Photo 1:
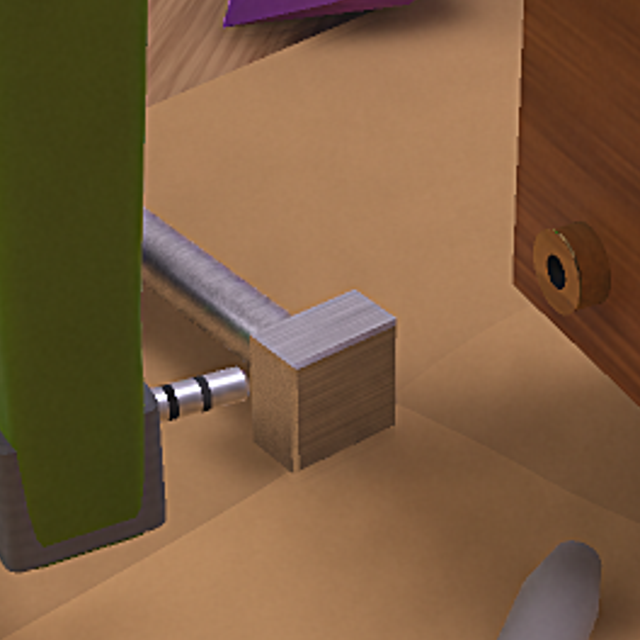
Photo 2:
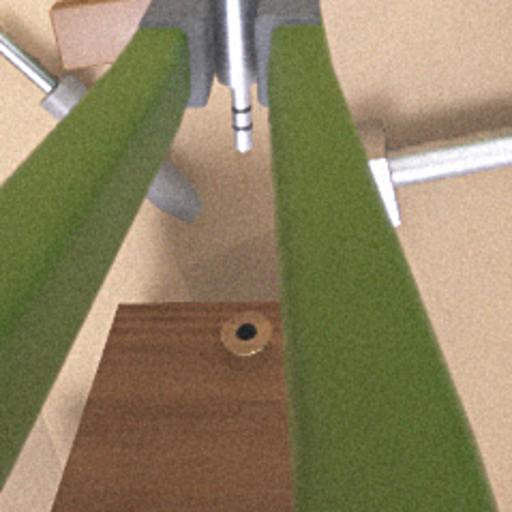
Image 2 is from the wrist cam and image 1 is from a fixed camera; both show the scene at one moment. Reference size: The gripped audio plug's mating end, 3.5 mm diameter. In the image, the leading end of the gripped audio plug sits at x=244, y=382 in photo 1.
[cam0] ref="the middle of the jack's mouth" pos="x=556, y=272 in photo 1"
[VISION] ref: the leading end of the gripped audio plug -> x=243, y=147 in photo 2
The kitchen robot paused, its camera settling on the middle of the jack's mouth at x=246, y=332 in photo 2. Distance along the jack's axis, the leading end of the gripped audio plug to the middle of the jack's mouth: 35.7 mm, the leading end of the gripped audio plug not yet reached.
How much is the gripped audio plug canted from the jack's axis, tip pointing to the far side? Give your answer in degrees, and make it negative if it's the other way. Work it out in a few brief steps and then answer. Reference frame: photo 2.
If it were straight, the gripped audio plug would be seen about 57° from end-on
It's seen about 55° from end-on
Its rear end leans 57 - 55 = 2° to the near side, so its tip points to the far side
=> 2
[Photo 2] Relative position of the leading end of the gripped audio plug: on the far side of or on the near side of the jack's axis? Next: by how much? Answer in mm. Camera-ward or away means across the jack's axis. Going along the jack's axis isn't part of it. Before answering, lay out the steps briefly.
Photo 2: tip at x=243, y=147, jack at x=246, y=332
Photo 1: tip at x=244, y=382, jack at x=556, y=272
Let g be the gap along the axis, d the offset away from photo 2's camera, and s the offset to the right in photo 2
s ≈ 1.1 mm
In photo 2 it looks 27.7 mm out along the axis: 0.72 g + 0.69 d = 27.7
In photo 1 it looks 1.9 mm across the axis (down is positive): 0.87 d - 0.5 s = 1.9
Solving: g = 35.8 mm, d = 2.8 mm
=> far side, 2.8 mm
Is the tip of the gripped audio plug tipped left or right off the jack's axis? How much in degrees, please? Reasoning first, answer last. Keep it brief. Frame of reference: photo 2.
Tip at x=243, y=147
20 mm back along its center line: x=238, y=43
If it were straight, that would be at x=238, y=41
The difference has a component of 0.9 px left
At about 5.92 px/mm, that's 0.9 / 5.92 = 0.2 mm
Its rear end leans asin(0.2 / 20) = 1° that way, so its tip points right
=> right, 1°
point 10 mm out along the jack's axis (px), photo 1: x=473, y=295
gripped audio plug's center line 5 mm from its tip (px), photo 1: x=197, y=394
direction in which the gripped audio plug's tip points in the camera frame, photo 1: [0.86, -0.20, 0.47]
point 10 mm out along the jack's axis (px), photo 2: x=244, y=285
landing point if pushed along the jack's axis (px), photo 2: x=251, y=318
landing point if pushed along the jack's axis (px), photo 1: x=551, y=292
